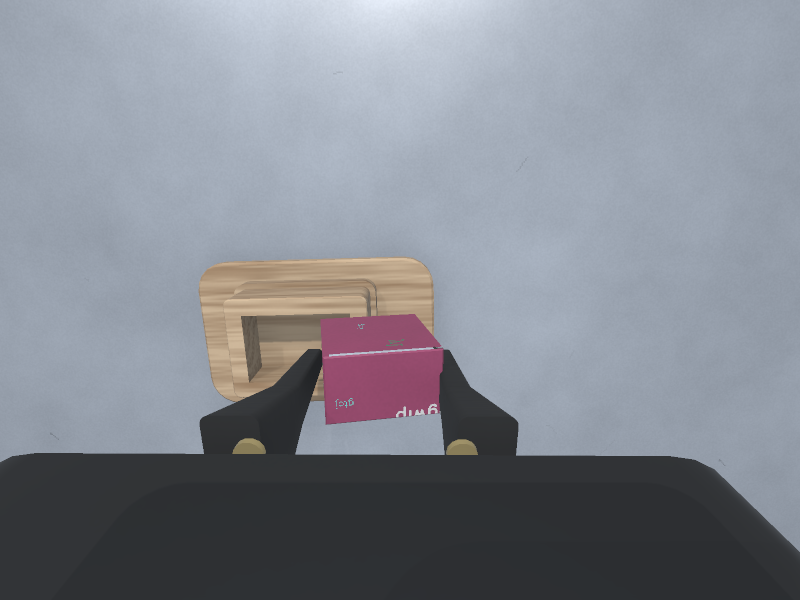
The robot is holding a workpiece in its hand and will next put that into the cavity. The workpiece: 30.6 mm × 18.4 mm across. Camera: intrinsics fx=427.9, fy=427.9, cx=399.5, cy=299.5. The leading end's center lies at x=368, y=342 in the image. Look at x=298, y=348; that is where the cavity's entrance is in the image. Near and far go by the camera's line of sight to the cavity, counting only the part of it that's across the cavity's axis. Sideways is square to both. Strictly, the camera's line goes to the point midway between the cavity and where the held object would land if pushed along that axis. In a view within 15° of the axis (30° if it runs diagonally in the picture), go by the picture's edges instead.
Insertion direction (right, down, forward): [0.01, -0.24, 0.97]
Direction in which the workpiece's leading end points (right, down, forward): [-0.19, -0.24, 0.95]
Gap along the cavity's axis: 3.1 mm
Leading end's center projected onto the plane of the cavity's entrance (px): x=369, y=339
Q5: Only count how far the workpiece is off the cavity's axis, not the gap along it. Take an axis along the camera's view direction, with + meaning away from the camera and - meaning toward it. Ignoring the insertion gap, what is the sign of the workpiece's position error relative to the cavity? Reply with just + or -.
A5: -
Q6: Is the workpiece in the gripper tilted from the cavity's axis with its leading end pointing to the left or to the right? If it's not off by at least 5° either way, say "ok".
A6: Left
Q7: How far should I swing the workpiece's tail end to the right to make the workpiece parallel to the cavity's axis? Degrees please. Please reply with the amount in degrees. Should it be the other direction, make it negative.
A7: -10
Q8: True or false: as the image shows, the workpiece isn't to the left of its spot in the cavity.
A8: True
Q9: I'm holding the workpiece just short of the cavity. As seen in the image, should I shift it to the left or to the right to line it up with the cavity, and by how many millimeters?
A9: To the left, 20.5 mm
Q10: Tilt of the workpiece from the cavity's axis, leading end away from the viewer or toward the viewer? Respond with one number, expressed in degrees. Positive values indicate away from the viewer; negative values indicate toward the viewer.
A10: +5
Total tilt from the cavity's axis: 11°
